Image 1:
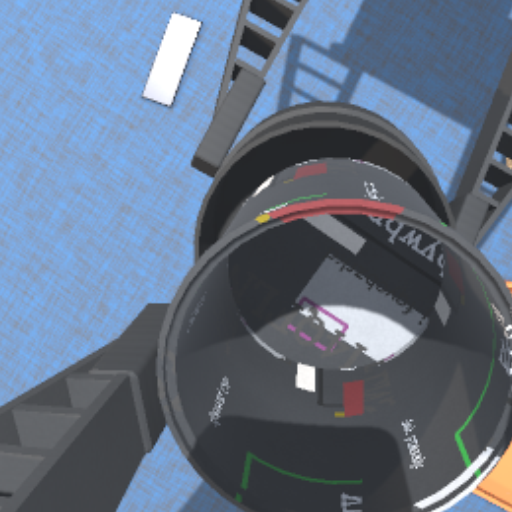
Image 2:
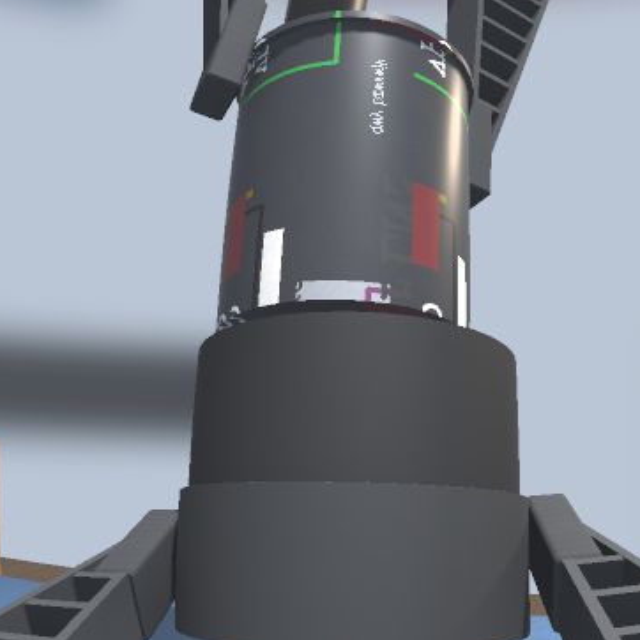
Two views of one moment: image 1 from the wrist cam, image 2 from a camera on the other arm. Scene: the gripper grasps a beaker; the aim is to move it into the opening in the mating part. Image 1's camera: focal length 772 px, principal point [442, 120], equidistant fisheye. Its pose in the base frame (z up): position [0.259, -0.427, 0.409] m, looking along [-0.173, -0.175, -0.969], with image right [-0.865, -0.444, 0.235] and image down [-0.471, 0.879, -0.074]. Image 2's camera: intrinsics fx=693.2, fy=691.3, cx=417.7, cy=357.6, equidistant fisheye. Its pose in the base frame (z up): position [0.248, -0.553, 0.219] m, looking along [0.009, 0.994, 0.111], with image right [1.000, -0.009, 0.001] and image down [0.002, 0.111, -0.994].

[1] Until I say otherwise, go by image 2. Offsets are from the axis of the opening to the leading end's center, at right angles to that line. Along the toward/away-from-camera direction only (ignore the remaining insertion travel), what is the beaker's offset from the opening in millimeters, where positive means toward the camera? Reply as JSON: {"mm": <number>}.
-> {"mm": -1}
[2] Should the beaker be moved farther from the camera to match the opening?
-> No
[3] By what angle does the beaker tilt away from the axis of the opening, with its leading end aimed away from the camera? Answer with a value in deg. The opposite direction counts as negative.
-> 0.2
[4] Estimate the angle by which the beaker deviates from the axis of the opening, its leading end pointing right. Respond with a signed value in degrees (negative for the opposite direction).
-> 0.3
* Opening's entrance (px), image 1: [325, 254]
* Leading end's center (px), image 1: [335, 268]
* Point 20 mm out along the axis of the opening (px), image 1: [325, 279]
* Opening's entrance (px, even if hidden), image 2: [356, 367]
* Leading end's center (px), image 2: [342, 346]
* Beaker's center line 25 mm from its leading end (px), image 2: [347, 233]
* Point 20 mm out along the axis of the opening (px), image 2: [360, 273]
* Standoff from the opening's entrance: 5 mm
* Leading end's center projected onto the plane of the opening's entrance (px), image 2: [342, 368]
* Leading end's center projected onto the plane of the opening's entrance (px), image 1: [335, 263]
